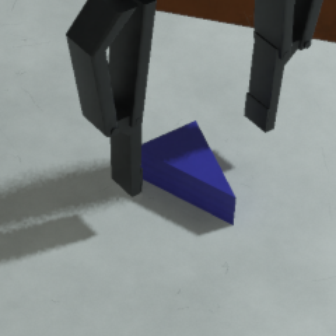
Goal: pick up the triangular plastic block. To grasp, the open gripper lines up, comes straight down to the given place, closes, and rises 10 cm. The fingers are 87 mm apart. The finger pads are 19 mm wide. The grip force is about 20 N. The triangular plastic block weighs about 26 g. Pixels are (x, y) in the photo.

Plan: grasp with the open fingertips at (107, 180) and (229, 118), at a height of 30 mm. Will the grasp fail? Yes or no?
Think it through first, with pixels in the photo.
Way in: clear.
Between the pads: nothing. They close 9 mm short of it.
Answer: Yes
